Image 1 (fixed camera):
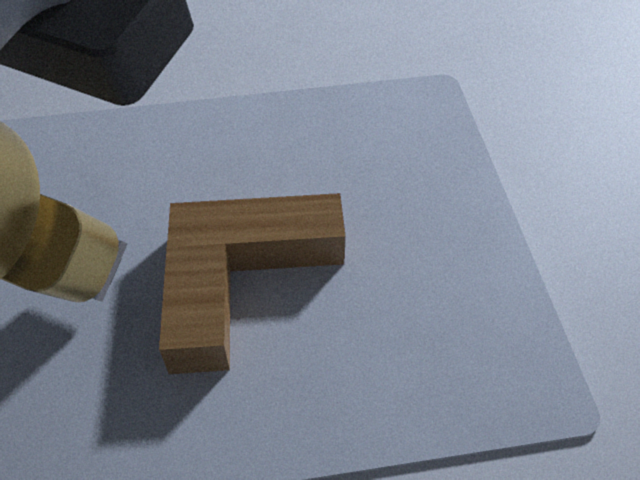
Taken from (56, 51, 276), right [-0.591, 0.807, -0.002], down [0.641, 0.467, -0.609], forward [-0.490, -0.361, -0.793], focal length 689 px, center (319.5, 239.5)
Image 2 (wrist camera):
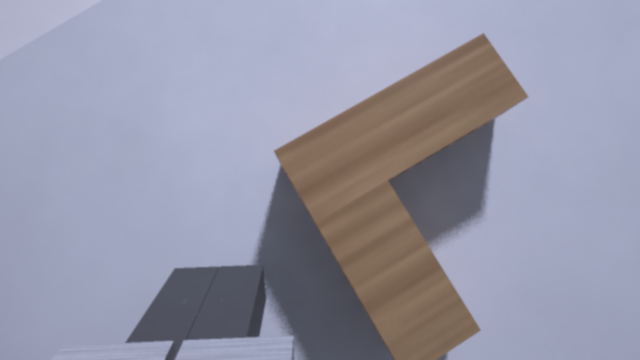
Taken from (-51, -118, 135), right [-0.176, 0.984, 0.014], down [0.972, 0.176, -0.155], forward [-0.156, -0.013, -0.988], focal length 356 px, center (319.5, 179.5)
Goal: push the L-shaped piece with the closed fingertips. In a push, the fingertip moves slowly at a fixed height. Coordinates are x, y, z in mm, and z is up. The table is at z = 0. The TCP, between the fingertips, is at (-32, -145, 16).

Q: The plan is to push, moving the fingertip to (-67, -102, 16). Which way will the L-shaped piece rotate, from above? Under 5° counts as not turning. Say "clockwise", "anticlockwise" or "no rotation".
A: no rotation
